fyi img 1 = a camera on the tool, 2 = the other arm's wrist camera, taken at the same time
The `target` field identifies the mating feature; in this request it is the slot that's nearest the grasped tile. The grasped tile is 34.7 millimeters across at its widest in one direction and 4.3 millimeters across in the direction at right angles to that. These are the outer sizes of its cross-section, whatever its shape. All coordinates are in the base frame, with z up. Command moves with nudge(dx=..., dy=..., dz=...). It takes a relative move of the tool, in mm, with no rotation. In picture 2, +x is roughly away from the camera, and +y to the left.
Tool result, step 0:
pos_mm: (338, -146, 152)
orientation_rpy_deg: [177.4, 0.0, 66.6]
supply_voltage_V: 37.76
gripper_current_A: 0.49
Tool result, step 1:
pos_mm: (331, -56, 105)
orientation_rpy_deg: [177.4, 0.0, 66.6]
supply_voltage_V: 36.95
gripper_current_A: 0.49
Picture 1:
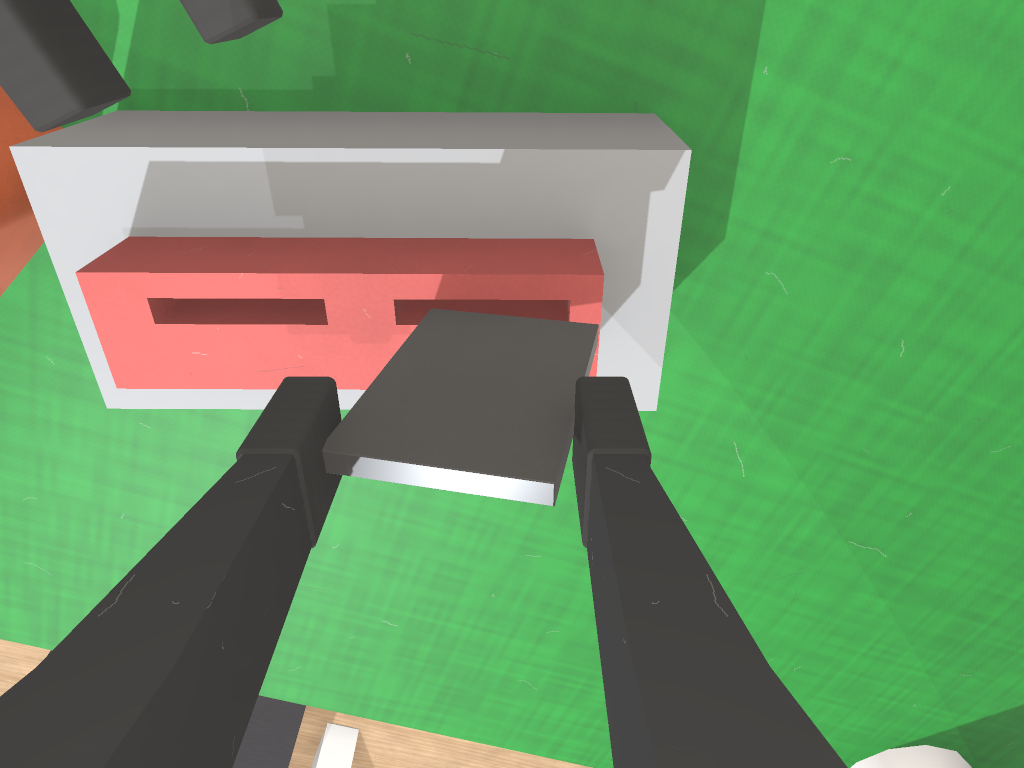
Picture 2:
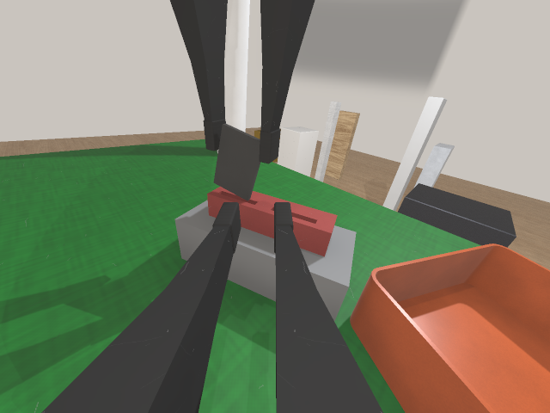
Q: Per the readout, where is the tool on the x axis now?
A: 331 mm
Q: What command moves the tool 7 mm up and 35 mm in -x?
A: nudge(dx=-35, dy=0, dz=7)
